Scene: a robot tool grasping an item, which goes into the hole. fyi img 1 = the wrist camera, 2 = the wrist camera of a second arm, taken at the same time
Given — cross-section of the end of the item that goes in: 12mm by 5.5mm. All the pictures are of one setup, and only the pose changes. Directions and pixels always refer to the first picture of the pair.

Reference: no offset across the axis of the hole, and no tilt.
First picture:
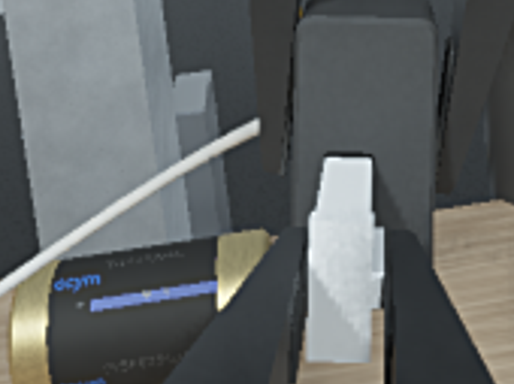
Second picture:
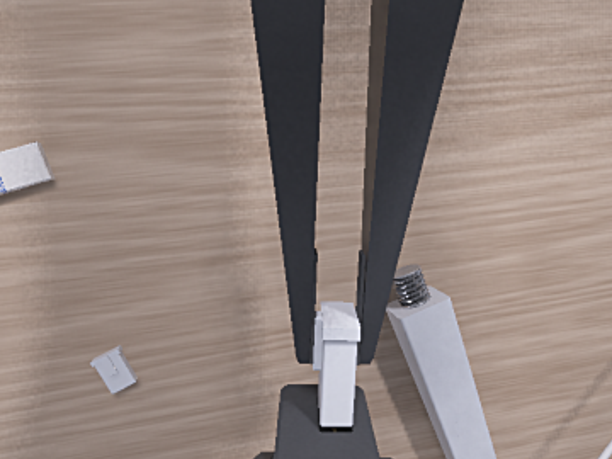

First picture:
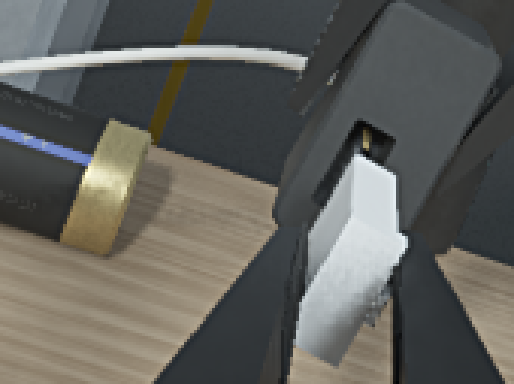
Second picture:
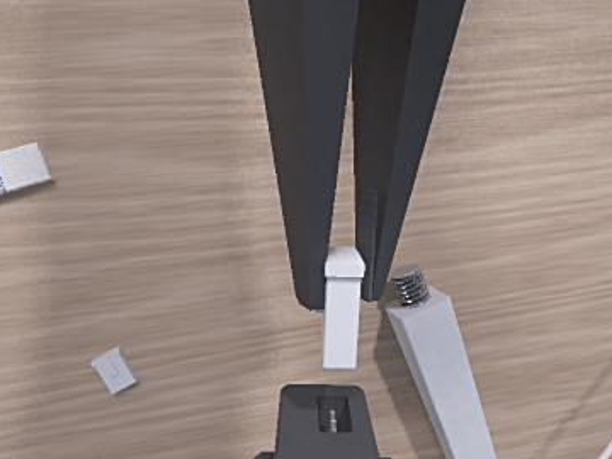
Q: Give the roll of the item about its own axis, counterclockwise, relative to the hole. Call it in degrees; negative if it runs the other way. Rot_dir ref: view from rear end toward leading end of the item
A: 0
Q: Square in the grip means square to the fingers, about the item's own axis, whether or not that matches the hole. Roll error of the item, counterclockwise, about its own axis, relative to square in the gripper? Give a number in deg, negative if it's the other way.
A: -28

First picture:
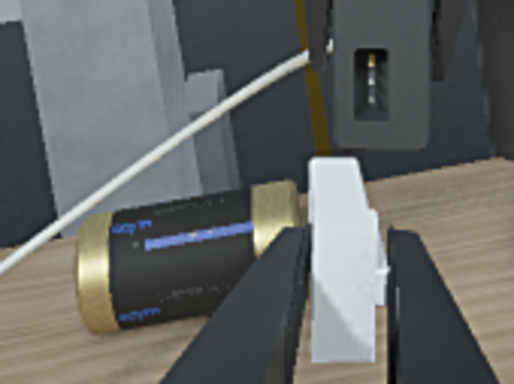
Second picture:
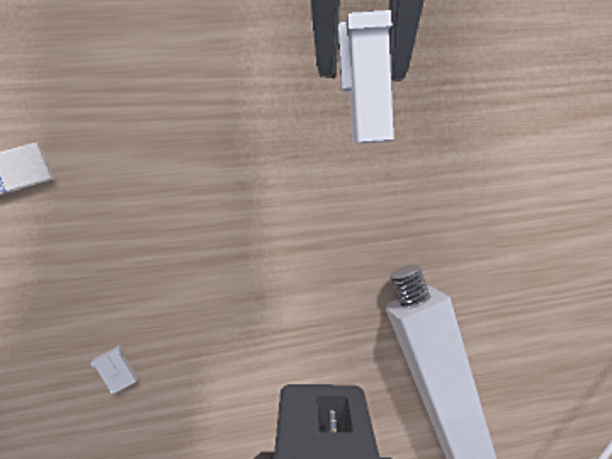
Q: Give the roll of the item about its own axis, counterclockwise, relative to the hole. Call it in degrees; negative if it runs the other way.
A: -2
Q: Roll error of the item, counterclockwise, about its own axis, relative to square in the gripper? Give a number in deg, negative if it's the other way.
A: 0
